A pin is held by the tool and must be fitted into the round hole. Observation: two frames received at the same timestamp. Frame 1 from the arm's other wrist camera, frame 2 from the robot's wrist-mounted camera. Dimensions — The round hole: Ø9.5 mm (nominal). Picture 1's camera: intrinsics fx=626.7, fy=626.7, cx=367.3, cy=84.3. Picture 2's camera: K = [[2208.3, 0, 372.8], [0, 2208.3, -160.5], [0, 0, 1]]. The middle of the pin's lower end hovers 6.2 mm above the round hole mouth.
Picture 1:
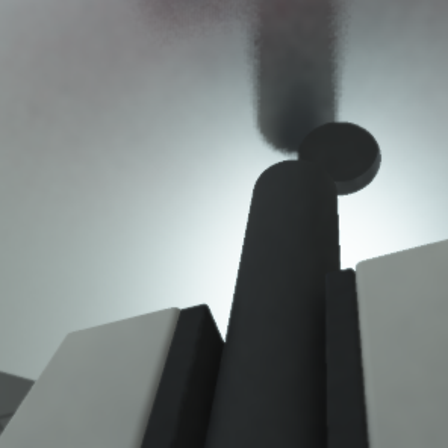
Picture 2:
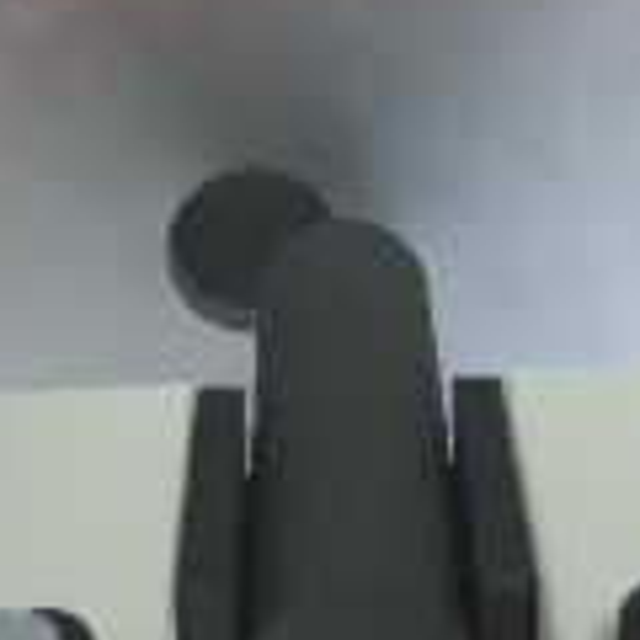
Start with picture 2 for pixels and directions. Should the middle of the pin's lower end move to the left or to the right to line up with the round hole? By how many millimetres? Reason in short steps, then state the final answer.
Leading end at (344, 299), round hole at (253, 251)
Gap along the axis ≈ 6.2 mm
Pushed straight in, it lands at (342, 253)
Its miss has a component of 88.9 px to the right
Scale that way ≈ 18.46 px/mm
Offset = 88.9 / 18.46 = 4.8 mm
=> left, 4.8 mm
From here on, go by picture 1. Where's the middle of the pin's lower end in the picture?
(295, 196)
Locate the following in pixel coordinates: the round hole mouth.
(339, 159)
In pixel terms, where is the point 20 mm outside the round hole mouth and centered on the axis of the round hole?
(346, 275)
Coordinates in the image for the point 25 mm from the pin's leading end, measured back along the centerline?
(281, 397)
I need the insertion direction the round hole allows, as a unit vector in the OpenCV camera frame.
[-0.07, -0.37, 0.93]
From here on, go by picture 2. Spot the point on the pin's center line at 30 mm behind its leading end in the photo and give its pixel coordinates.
(357, 615)
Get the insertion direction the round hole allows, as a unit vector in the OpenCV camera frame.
[-0.03, -0.20, 0.98]
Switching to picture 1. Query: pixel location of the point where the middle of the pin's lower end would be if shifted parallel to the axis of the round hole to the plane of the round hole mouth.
(297, 167)
